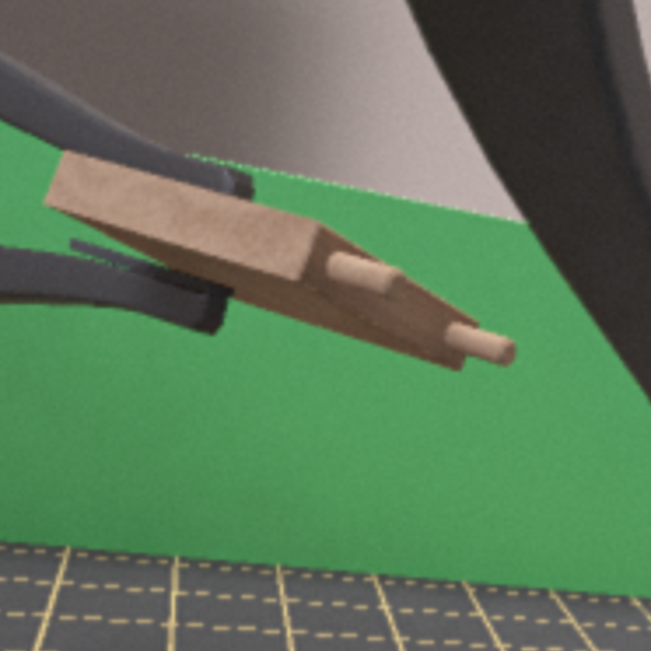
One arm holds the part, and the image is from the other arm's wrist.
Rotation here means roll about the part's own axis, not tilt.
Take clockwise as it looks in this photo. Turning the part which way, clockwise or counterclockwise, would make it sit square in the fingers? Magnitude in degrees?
counterclockwise, 10 degrees

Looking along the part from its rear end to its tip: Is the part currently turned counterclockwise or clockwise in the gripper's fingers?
counterclockwise

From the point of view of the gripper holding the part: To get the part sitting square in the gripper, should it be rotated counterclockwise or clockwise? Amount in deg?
clockwise, 10 degrees

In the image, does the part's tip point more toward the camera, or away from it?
toward

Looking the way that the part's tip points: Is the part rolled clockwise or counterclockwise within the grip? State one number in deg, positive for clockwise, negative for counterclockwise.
-10
